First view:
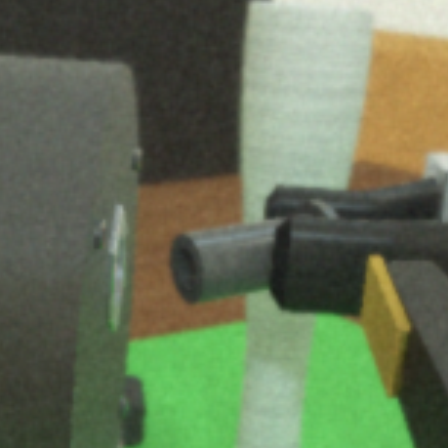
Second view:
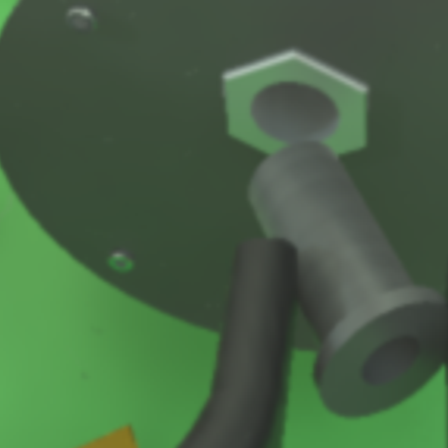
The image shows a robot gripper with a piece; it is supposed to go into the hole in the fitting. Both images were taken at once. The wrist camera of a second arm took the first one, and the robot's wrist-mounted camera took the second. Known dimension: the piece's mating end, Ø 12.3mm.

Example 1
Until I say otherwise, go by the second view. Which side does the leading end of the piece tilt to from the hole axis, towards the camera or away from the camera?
Away
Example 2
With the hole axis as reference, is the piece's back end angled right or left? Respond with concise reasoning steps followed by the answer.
Leading end at (293, 178)
20 mm back along its center line: (360, 302)
If it were straight, that would be at (266, 324)
The difference has a component of 88.1 px right
At about 8.86 px/mm, that's 88.1 / 8.86 = 9.9 mm
Its back end leans asin(9.9 / 20) = 30° that way, so its leading end points left
Final answer: Right
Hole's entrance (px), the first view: (119, 270)
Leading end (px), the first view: (186, 269)
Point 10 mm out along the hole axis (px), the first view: (178, 275)
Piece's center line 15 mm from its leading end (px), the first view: (260, 256)
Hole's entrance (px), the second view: (295, 113)
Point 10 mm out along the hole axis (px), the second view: (283, 173)
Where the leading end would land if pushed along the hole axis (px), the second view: (306, 111)
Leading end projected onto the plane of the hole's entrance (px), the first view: (121, 264)
